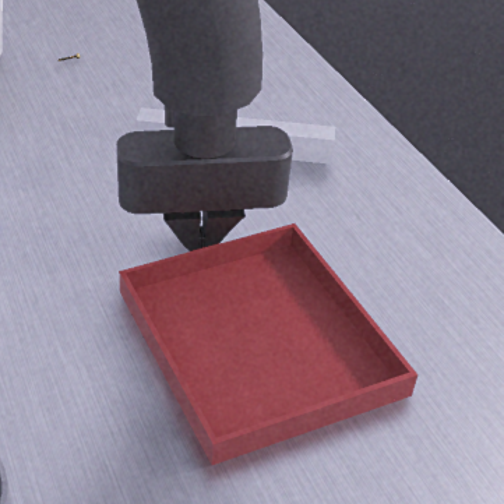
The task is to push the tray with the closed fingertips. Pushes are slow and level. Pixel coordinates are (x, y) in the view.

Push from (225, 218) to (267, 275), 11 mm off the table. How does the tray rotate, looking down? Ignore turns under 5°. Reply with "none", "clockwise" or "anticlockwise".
clockwise
